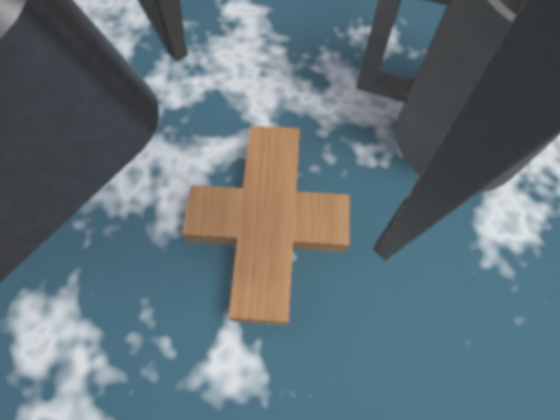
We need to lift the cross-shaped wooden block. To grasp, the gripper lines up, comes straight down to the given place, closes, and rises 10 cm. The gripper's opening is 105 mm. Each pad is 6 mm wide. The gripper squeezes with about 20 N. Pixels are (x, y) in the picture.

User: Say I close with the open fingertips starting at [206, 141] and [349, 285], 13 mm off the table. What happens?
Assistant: The fingers miss it, and close on air.
